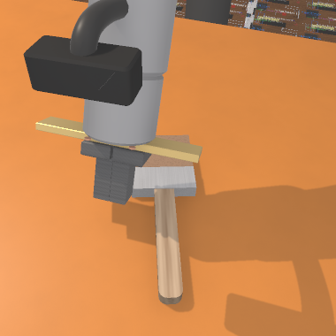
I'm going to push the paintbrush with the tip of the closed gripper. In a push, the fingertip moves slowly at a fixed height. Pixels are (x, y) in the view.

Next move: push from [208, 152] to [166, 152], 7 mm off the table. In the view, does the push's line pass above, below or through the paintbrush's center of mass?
Above it

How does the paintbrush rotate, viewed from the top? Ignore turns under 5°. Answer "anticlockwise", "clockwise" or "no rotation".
anticlockwise
